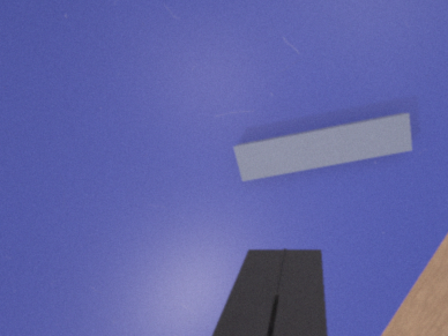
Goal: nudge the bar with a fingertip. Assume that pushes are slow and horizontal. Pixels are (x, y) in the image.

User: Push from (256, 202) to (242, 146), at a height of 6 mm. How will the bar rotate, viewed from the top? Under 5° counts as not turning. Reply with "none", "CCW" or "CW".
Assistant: CW
